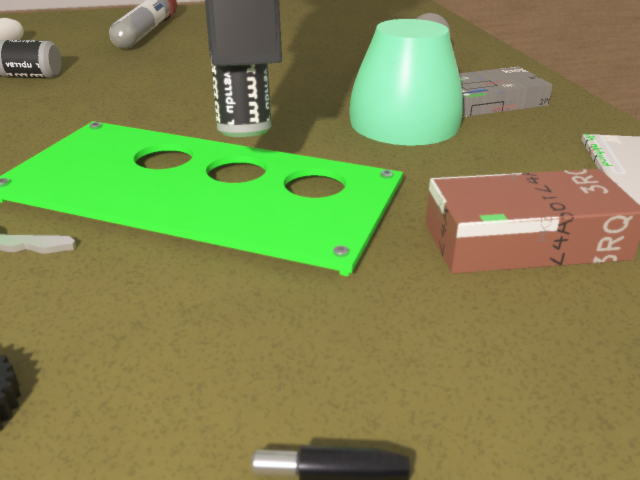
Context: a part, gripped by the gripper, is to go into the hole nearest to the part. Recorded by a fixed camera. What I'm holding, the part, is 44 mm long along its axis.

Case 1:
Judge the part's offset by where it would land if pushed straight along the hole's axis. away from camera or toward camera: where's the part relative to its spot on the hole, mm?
toward camera, 8 mm

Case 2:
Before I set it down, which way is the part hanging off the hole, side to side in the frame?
Right

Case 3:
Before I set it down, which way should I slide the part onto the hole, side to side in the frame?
Left

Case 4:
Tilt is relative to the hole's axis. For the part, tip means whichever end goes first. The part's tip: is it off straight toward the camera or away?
Toward, by 13.0°.
